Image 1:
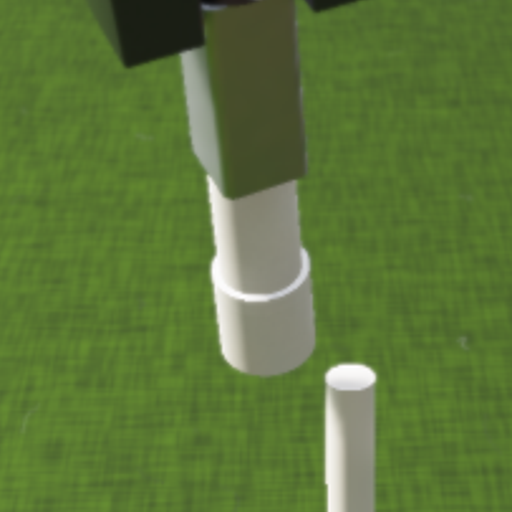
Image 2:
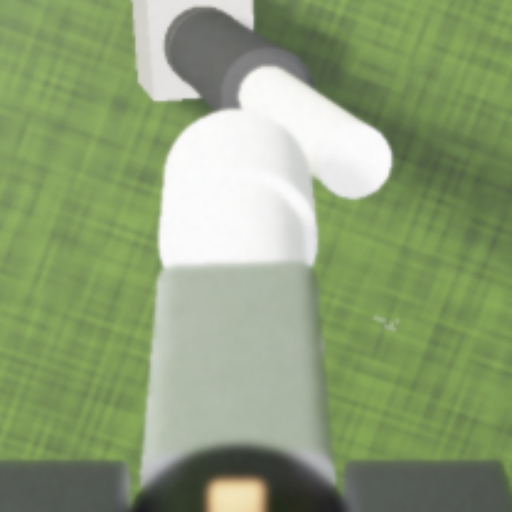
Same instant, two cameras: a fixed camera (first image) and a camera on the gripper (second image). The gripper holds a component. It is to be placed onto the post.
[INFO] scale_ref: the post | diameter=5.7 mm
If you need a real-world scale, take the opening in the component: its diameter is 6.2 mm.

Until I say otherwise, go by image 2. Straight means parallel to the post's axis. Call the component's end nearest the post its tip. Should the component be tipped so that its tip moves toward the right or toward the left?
Its tip should move toward the left.
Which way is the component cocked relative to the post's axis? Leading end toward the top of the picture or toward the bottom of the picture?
up
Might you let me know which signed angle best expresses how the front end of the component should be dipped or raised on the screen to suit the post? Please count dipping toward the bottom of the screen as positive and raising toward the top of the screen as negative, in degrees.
+12°
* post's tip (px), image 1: (350, 377)
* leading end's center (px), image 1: (268, 343)
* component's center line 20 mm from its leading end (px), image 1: (255, 210)
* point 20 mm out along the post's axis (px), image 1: (349, 224)
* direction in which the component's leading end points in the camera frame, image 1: [0.03, 0.78, 0.62]
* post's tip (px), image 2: (354, 161)
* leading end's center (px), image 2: (238, 177)
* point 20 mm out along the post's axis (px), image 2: (411, 205)
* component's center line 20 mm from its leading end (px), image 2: (238, 291)
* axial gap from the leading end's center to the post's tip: 7.0 mm
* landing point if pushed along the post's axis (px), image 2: (225, 163)
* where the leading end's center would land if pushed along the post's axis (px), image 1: (270, 396)
